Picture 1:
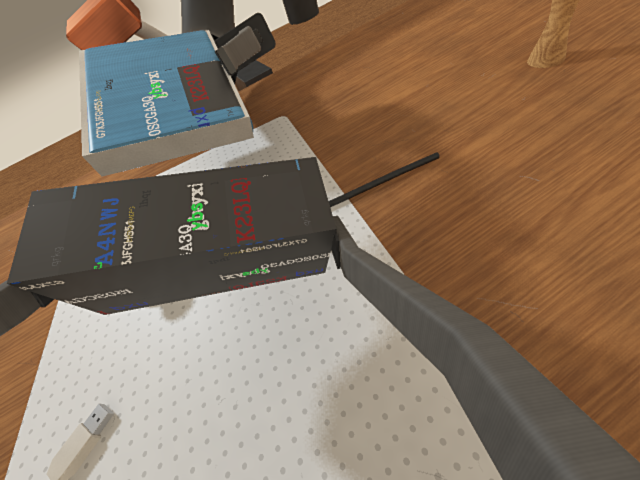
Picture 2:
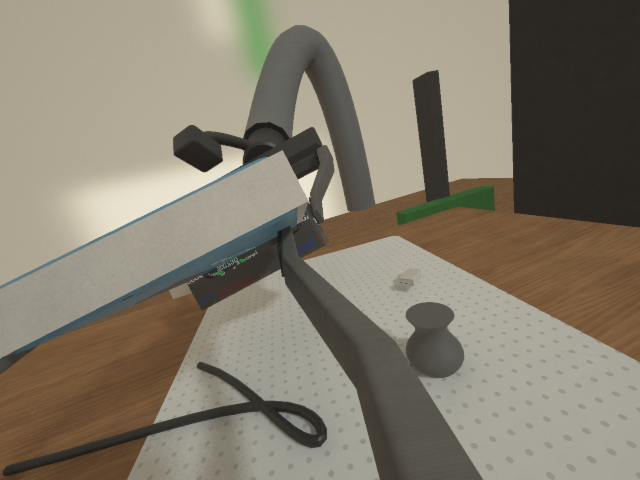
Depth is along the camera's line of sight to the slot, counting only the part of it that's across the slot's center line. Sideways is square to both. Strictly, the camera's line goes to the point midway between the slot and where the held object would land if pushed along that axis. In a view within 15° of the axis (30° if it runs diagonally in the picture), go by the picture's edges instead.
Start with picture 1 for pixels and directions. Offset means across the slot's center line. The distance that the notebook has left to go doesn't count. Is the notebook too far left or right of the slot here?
left
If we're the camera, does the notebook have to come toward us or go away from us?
toward us
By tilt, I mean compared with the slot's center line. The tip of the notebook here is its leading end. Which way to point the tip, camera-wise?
Away from the camera.
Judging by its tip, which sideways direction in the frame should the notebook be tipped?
Left
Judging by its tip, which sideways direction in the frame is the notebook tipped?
Right
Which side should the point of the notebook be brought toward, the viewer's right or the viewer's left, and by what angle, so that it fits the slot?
The viewer's left, 8.9°
